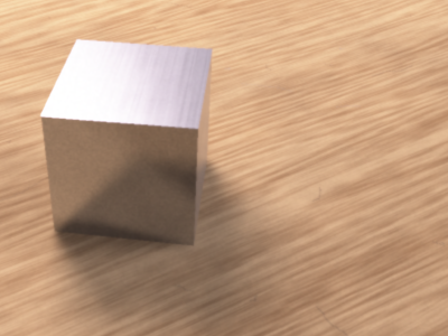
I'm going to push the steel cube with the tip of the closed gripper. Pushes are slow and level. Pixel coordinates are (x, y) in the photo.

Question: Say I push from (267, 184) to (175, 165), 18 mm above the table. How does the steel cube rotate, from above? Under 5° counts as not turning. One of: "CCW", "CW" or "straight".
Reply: straight
